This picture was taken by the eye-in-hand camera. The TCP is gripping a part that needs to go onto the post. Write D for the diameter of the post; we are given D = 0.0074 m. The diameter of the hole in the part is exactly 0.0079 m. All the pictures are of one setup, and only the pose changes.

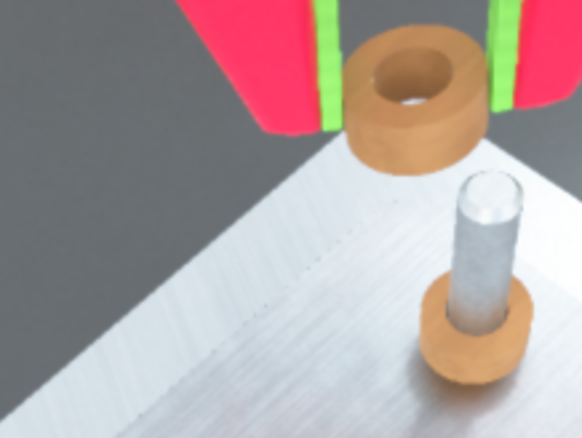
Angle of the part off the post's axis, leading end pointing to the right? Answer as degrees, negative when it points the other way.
4.9
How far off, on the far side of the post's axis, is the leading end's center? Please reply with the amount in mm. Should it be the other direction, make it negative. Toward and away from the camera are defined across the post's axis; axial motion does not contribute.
-2.3
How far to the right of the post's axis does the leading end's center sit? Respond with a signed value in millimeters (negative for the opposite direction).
-8.4
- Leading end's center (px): (416, 127)
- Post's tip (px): (491, 190)

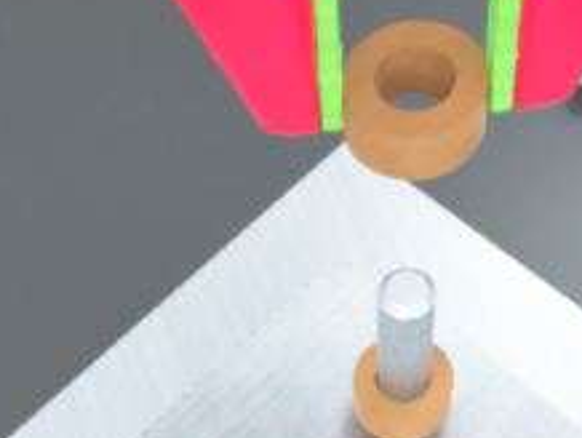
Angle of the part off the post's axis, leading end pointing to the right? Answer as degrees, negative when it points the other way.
0.0
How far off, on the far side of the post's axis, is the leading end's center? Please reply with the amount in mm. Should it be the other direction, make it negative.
0.0
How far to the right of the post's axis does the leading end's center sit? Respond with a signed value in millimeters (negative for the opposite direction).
0.0
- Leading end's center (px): (413, 124)
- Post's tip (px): (406, 288)

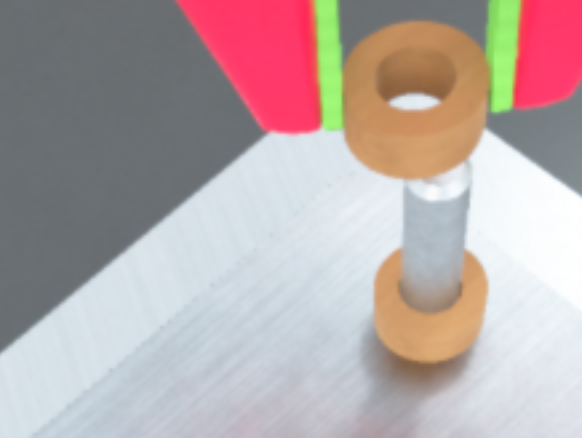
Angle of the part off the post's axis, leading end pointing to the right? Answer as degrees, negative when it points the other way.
0.1
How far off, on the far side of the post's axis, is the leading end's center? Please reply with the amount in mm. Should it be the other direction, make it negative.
-1.3
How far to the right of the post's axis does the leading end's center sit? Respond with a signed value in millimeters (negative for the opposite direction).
-2.9
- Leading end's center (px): (413, 125)
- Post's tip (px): (439, 166)

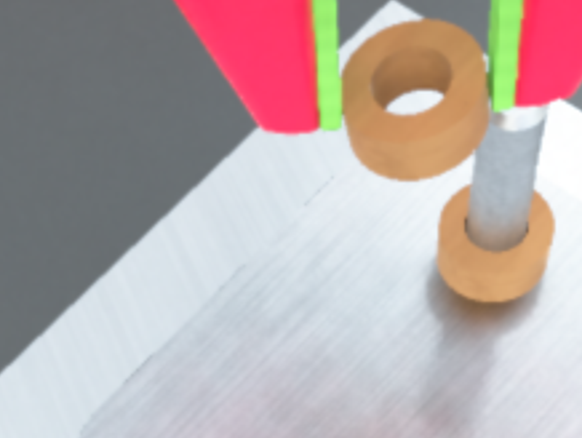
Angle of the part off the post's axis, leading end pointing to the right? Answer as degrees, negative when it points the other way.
7.7
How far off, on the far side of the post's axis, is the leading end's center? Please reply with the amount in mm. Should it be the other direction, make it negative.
-8.6
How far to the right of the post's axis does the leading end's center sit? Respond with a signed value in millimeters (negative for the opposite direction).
-9.8
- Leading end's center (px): (418, 123)
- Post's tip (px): (516, 95)

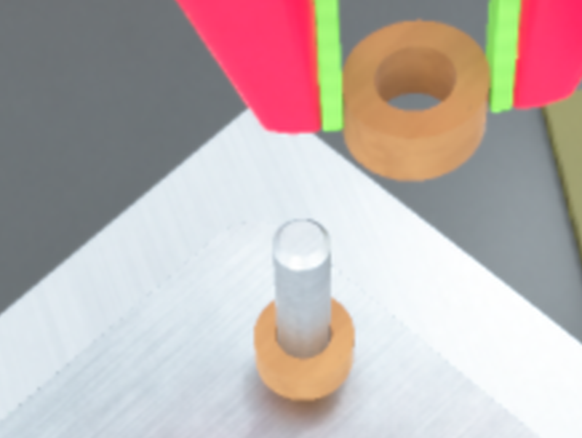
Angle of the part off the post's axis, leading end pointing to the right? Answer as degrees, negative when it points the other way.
2.6
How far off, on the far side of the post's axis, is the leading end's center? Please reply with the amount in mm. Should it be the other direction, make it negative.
-3.3
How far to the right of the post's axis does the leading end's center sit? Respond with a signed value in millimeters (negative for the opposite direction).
11.9
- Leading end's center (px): (413, 124)
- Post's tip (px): (301, 238)

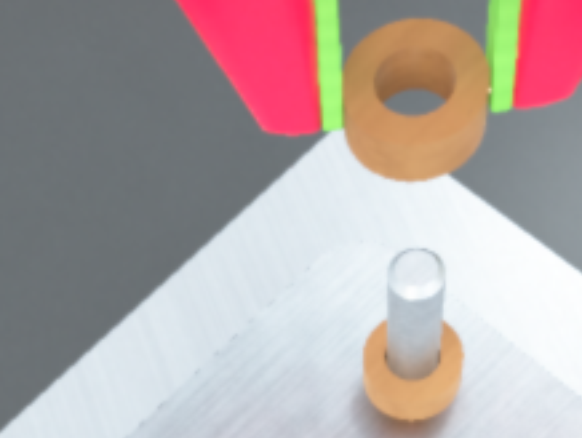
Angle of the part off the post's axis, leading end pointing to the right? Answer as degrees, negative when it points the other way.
0.4
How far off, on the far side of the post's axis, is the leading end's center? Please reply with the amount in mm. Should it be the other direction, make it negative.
-0.9
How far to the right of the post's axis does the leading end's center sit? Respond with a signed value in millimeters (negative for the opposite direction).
-0.9
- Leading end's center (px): (414, 122)
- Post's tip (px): (416, 268)

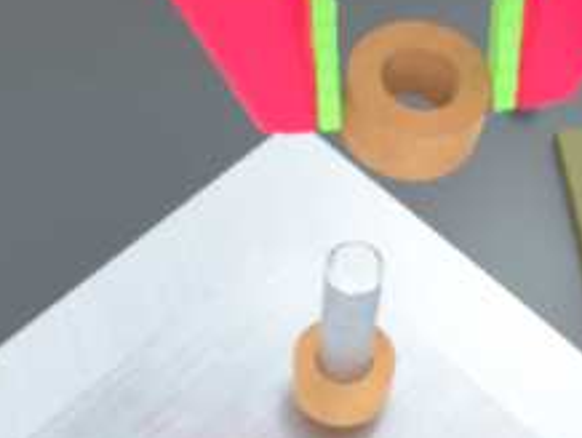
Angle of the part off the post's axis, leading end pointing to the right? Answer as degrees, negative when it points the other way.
-5.8
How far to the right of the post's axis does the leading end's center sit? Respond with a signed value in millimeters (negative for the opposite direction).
3.7
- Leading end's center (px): (406, 125)
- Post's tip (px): (355, 261)
